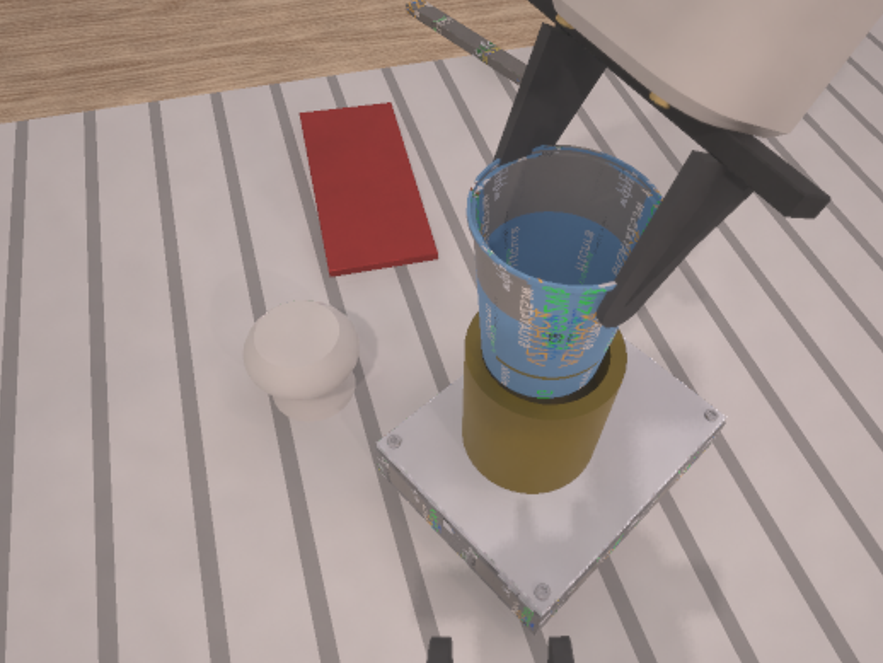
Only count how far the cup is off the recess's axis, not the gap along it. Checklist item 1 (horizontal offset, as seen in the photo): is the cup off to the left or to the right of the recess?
Left
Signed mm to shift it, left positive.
-2 mm
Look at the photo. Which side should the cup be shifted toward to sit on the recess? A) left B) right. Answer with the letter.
B
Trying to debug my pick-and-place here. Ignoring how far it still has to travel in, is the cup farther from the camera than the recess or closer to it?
Closer
